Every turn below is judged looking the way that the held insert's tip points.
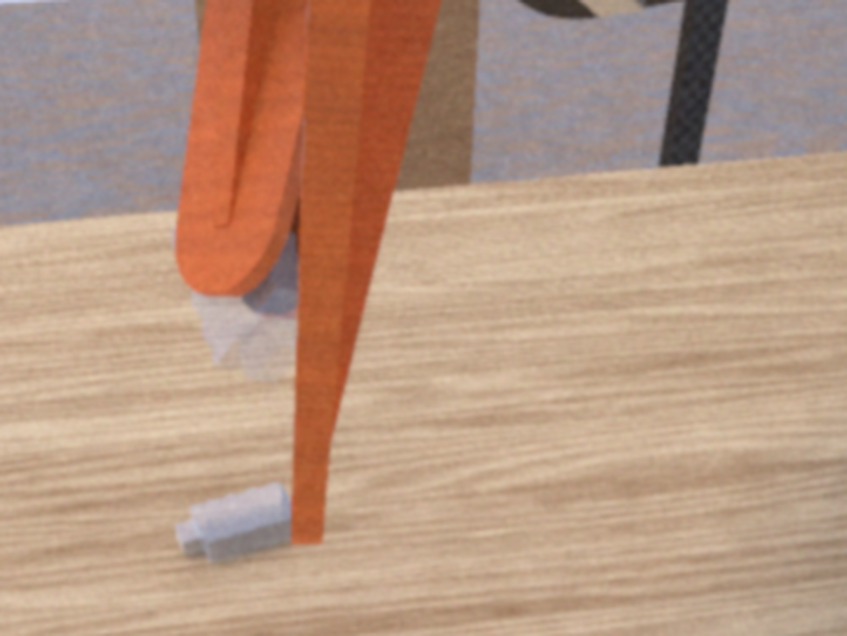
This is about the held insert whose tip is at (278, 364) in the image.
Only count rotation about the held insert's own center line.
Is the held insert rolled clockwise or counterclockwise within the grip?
Clockwise
